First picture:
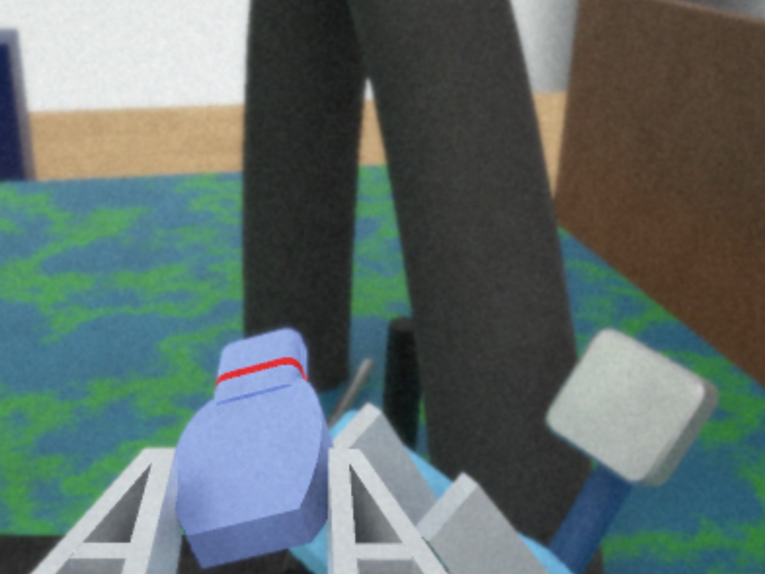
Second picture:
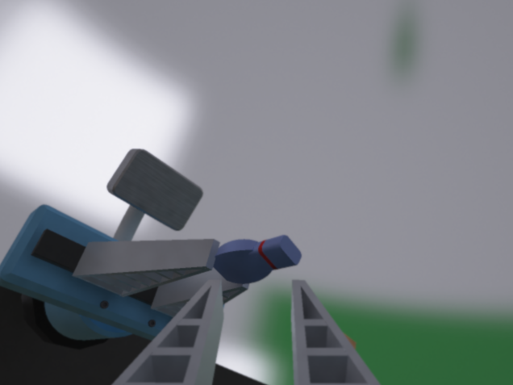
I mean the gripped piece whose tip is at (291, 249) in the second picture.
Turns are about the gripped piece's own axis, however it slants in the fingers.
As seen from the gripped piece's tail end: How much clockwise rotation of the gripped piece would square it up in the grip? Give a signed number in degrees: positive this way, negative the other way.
16.8

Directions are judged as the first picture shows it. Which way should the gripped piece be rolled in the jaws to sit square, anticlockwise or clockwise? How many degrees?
clockwise, 16.8°
